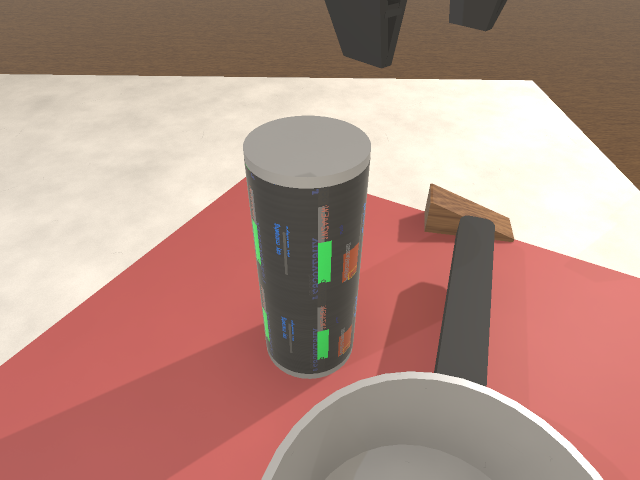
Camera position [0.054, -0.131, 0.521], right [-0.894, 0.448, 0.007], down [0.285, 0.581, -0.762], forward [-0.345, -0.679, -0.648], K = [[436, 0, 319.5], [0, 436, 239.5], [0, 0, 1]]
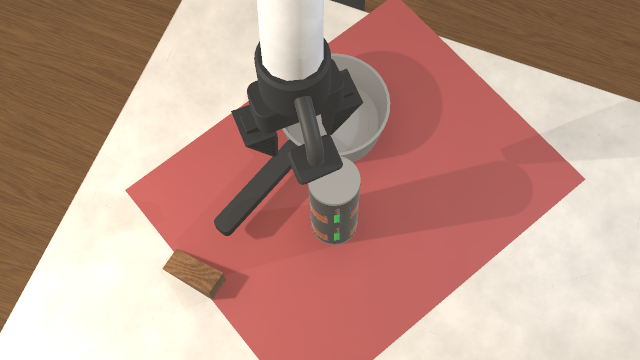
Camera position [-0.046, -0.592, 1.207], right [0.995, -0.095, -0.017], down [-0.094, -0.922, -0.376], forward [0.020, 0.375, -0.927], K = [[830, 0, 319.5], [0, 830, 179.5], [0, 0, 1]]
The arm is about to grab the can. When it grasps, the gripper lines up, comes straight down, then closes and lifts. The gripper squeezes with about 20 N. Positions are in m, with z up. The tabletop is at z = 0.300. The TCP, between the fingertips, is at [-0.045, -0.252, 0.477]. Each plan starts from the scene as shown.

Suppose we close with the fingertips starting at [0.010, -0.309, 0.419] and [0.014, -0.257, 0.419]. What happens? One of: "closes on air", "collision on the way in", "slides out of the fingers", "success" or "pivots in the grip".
slides out of the fingers

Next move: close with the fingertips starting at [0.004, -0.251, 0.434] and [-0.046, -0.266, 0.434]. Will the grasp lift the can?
No.
